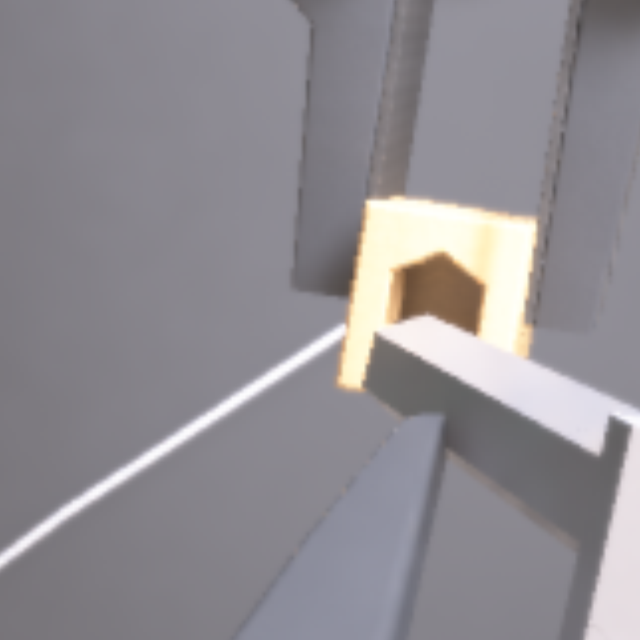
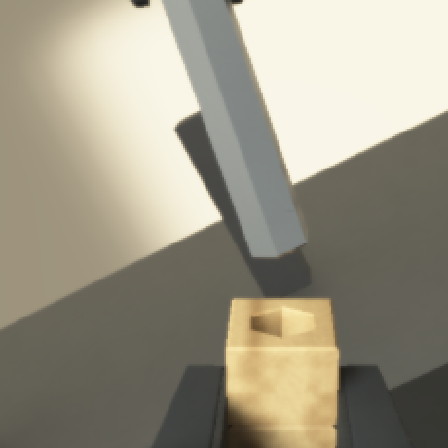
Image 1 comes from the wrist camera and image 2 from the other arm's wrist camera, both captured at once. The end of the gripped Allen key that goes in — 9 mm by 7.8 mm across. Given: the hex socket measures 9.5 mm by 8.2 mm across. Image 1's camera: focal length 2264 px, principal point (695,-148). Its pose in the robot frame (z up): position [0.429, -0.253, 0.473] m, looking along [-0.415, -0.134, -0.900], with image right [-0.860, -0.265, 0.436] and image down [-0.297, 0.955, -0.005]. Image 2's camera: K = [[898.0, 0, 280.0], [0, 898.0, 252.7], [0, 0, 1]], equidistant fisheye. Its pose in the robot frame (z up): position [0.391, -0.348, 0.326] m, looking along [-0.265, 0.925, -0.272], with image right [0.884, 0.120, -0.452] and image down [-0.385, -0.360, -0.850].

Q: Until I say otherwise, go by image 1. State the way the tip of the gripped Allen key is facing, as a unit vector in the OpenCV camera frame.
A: [-0.30, 0.11, 0.95]

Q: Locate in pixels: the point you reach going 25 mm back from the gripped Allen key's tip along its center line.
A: (474,404)

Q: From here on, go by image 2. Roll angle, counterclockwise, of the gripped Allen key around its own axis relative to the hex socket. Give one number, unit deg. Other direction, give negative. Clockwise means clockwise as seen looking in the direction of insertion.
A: -5

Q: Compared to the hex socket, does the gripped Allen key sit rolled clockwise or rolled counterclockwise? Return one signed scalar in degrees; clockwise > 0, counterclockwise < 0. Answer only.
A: 5

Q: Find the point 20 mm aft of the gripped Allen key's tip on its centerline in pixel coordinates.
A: (235,114)

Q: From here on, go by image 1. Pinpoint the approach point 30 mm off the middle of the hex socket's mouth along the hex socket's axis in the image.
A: (385,330)

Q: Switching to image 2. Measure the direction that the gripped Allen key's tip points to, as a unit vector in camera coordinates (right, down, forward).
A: [0.31, 0.88, 0.36]

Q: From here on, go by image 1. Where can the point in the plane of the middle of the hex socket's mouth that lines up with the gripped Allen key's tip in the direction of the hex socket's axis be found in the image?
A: (425,358)

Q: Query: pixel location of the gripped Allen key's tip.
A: (412,368)

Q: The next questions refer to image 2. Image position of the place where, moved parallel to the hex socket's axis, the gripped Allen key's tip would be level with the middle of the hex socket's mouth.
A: (281,308)

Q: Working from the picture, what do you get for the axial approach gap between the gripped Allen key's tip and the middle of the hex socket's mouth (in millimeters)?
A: 9.4

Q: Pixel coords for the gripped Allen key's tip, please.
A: (281,246)

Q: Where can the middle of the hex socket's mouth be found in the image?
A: (282,321)

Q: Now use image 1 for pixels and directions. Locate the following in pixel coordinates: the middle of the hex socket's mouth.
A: (433,306)

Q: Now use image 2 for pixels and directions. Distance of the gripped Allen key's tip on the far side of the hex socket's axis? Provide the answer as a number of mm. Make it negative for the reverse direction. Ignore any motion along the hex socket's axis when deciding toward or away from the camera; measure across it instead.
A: 4.5

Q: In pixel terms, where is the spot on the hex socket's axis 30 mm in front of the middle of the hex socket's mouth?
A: (282,109)

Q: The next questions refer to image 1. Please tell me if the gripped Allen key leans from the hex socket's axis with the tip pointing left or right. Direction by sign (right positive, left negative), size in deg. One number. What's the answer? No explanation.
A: -18
